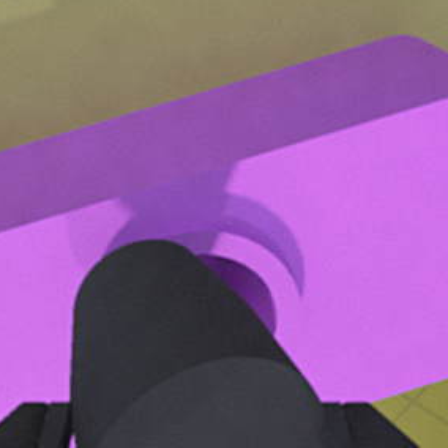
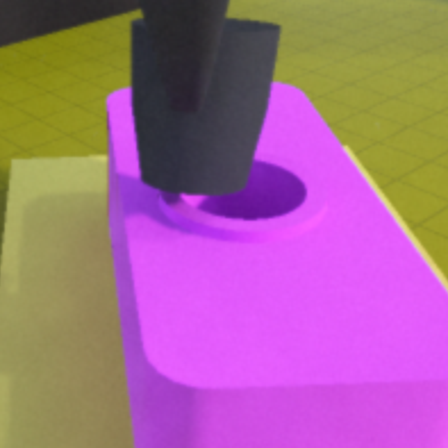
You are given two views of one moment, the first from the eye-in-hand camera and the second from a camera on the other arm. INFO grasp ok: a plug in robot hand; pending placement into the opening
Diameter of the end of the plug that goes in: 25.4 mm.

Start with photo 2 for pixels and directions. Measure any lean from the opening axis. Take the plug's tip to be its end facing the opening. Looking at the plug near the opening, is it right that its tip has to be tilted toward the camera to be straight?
No
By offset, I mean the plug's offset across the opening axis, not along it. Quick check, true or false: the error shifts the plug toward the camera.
True
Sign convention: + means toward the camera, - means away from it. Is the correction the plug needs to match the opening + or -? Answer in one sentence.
The correction is -.
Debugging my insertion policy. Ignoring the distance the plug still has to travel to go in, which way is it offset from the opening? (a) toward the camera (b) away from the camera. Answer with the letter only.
a
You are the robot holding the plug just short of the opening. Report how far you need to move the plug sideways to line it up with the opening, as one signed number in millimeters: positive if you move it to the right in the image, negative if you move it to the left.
+9.5 mm
